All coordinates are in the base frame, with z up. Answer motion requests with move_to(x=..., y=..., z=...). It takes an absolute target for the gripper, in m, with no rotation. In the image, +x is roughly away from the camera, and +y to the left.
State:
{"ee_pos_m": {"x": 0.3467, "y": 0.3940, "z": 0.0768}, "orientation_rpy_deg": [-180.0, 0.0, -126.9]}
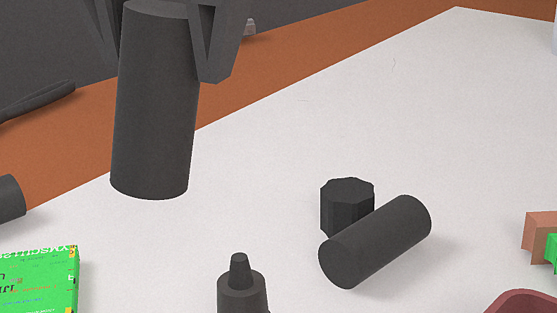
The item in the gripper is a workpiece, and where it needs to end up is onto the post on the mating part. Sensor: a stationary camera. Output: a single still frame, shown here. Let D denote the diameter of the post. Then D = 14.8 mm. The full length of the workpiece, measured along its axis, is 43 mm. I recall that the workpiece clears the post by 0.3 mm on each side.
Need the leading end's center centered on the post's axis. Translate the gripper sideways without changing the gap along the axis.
move_to(x=0.3522, y=0.3729, z=0.0768)
